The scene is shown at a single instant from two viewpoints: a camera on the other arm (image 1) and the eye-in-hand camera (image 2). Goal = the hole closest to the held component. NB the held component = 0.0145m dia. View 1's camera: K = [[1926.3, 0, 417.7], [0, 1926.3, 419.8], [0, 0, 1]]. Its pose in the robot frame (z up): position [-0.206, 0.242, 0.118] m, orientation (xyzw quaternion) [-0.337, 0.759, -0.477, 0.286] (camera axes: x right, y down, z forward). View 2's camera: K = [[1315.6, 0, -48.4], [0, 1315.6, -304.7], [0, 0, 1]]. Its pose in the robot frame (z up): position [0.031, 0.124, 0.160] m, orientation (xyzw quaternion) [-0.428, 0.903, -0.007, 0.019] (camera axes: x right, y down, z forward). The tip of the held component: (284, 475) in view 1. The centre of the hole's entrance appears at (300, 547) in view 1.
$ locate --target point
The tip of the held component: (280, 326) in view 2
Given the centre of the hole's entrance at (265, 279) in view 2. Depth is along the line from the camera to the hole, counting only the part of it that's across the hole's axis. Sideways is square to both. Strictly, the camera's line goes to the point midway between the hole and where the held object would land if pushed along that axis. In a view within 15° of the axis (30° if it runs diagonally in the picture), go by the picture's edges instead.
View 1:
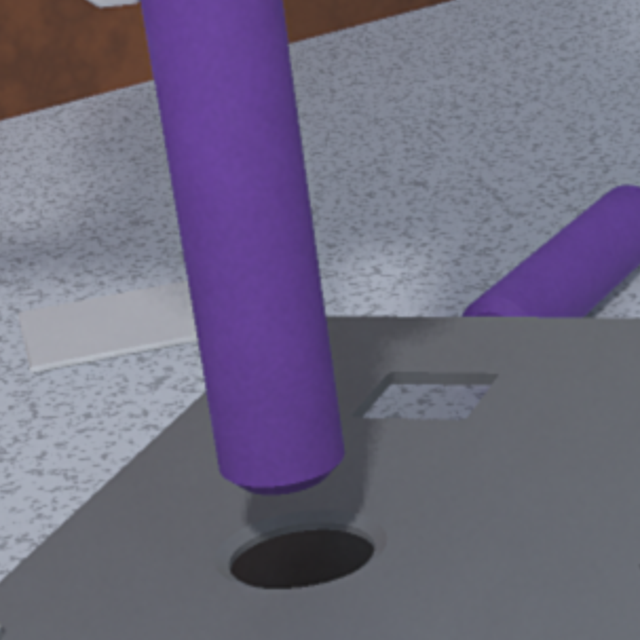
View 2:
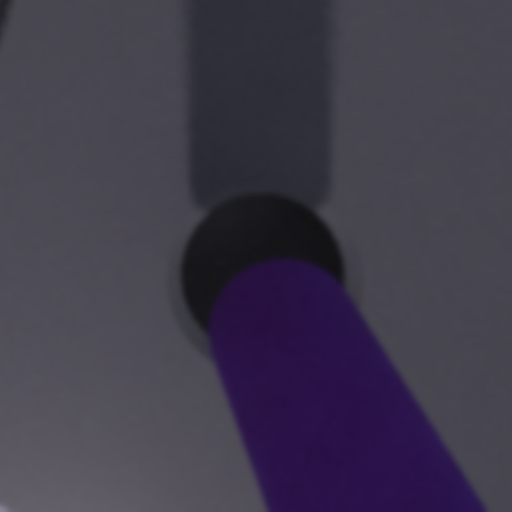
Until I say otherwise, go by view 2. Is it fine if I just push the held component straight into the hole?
Yes. It's lined up and straight, so slide it straight in.

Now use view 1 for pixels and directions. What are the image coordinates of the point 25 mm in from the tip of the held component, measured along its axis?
(252, 268)

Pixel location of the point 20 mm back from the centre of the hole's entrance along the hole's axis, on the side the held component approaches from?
(276, 389)

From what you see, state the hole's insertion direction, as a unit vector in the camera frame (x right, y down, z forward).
[0.11, 0.92, 0.38]

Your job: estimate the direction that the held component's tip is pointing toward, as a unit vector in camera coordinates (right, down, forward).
[0.11, 0.92, 0.38]

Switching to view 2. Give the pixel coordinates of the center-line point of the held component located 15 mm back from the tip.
(319, 405)

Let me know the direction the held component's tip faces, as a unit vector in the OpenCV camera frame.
[0.03, 0.03, 1.00]

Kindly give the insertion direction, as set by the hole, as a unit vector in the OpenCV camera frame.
[0.03, 0.03, 1.00]

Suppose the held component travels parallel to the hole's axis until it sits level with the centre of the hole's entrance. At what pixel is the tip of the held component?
(259, 284)

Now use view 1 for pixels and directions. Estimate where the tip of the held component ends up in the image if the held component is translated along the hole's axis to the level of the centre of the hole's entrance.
(295, 550)

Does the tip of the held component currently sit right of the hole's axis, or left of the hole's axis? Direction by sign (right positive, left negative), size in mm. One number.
-1

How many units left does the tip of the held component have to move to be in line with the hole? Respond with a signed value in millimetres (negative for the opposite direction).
-1
